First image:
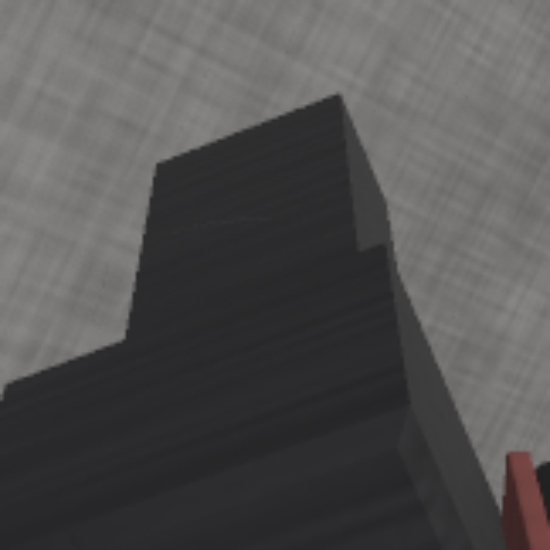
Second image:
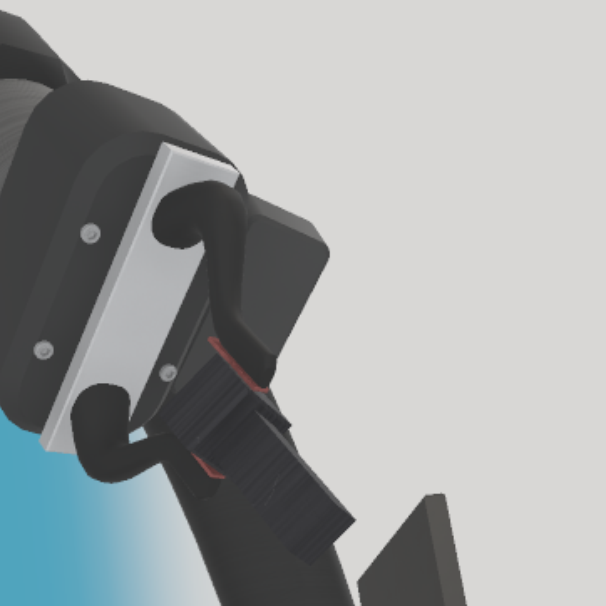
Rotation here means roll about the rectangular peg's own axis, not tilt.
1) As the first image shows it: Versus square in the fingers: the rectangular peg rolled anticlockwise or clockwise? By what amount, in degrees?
24 deg anticlockwise
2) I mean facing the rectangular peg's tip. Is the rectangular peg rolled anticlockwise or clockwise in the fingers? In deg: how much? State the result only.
24 deg clockwise
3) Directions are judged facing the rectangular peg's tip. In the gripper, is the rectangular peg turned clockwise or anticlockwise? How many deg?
24 deg clockwise
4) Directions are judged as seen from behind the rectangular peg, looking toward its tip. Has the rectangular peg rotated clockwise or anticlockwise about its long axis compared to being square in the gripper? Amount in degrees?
24 deg anticlockwise
